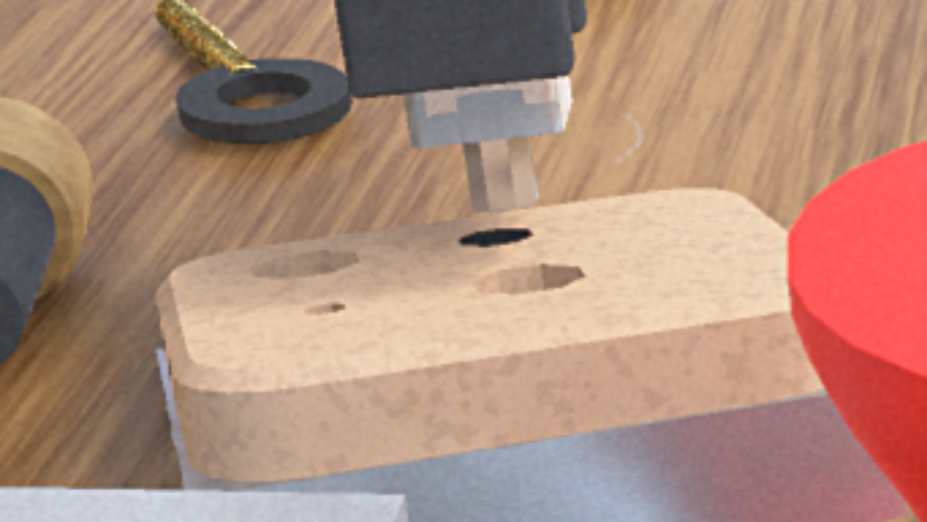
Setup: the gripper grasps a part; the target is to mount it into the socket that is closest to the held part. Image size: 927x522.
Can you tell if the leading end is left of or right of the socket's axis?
Right
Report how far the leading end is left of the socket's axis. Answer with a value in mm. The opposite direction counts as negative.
-1.5
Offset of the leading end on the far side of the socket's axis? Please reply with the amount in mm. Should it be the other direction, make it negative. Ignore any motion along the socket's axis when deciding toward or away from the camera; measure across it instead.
-0.8
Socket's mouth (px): (495, 237)
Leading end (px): (505, 205)
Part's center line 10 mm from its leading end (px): (492, 114)
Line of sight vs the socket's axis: 77°
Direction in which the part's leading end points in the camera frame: [0.09, 0.94, 0.32]
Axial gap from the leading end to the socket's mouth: 3.6 mm
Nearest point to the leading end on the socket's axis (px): (491, 205)
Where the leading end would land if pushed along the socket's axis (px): (510, 237)
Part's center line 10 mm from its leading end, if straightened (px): (494, 114)
